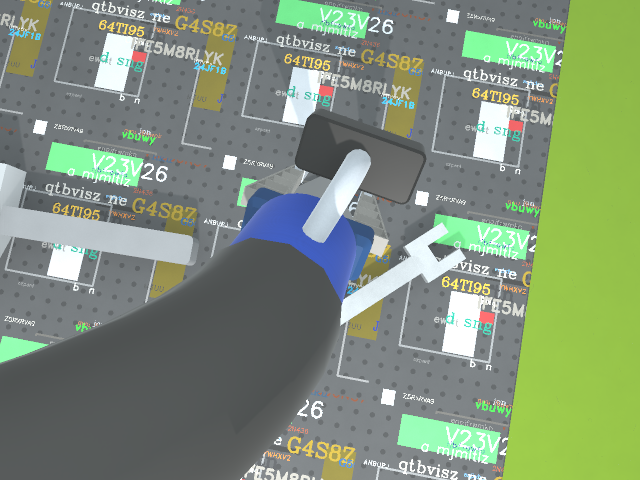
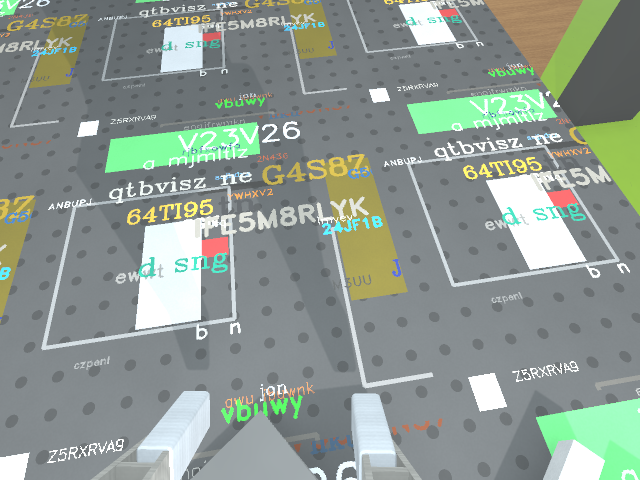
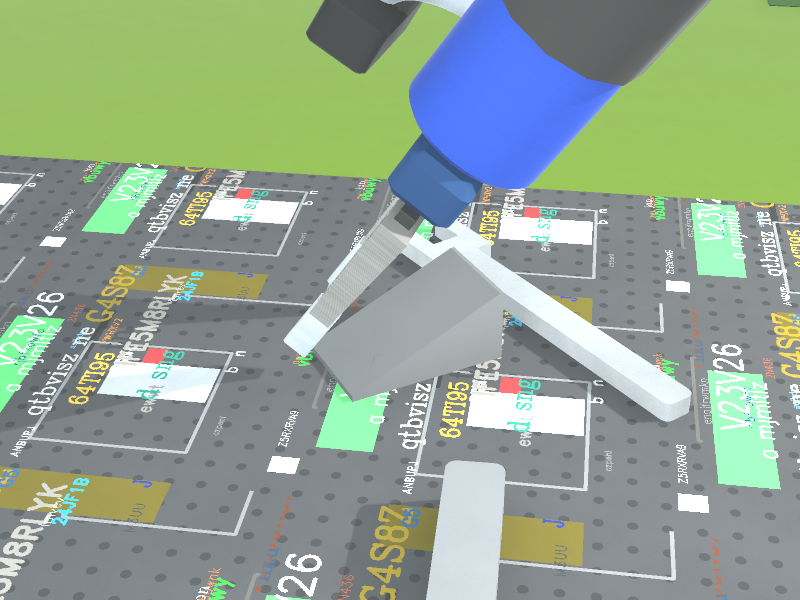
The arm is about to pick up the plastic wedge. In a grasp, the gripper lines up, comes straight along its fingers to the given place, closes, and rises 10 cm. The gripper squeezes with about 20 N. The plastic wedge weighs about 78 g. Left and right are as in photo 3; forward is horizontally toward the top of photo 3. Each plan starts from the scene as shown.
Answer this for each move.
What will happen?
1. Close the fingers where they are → The fingers miss it, and close on air.
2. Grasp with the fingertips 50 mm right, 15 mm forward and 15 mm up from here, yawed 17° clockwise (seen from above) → It slips out of the fingers as they lift.
